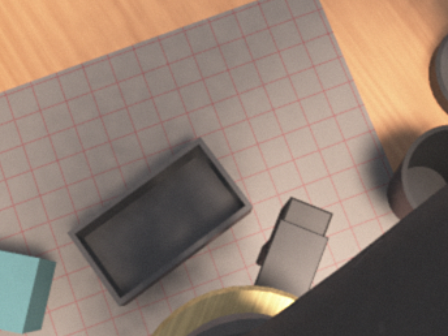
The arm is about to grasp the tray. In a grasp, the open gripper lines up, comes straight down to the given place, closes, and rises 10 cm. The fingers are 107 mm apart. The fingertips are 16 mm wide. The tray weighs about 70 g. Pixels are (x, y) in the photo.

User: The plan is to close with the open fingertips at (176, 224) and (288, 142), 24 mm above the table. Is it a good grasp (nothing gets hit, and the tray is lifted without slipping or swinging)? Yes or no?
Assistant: Yes
